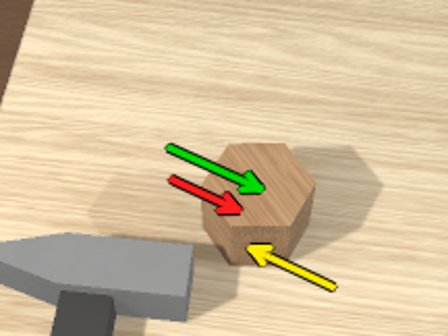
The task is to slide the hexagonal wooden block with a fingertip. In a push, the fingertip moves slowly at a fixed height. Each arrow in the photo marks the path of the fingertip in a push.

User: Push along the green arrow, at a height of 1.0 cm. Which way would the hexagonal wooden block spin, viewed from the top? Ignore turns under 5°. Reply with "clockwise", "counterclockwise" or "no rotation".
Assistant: clockwise
